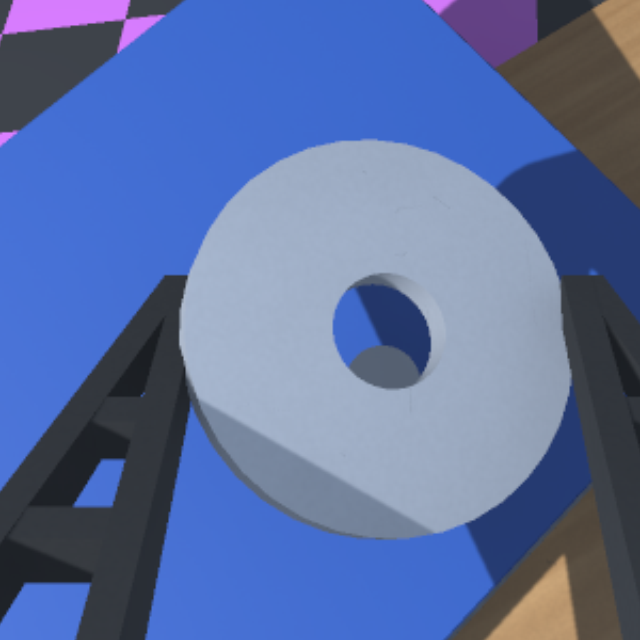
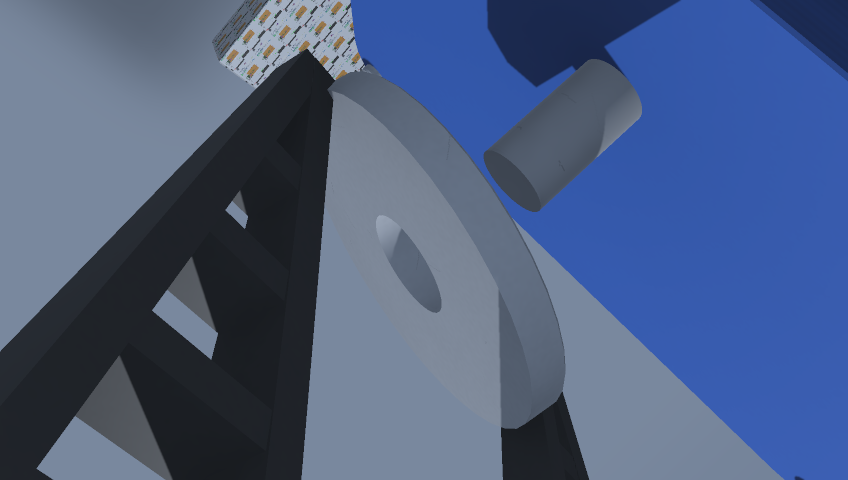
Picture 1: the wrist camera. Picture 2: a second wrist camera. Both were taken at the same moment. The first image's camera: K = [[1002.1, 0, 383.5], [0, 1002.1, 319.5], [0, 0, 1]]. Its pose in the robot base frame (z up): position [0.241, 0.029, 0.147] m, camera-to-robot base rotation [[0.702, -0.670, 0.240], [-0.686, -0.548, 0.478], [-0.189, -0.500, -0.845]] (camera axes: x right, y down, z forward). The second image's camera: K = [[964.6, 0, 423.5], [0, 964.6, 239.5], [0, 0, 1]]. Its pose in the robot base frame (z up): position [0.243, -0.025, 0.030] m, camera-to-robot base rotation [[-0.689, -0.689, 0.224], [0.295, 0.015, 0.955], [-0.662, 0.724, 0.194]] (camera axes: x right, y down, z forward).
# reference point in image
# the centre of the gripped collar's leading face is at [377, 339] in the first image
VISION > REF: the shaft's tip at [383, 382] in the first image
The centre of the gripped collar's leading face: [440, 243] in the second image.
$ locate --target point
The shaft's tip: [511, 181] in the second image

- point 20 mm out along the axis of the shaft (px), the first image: [405, 349]
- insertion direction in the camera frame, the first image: [-0.11, 0.23, 0.97]
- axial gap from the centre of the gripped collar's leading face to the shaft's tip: 10.2 mm
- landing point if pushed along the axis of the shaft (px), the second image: [503, 187]
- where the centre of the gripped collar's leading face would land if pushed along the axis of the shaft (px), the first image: [368, 356]
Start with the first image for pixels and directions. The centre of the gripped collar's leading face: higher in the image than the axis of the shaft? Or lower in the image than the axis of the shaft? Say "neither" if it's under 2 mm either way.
higher
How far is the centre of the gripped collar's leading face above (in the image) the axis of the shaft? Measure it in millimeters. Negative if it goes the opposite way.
3.1
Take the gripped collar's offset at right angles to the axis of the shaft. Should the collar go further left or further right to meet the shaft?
right
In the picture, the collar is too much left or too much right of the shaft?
Too much left
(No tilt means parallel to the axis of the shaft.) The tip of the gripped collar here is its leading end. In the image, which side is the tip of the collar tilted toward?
Left
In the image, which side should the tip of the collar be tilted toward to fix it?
Right
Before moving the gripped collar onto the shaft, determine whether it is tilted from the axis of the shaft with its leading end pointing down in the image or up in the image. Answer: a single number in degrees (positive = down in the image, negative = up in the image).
1
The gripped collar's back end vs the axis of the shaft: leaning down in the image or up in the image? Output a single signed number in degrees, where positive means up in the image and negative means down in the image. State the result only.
1
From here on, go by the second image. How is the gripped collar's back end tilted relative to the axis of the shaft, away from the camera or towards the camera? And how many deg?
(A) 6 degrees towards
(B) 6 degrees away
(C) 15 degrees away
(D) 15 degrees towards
A
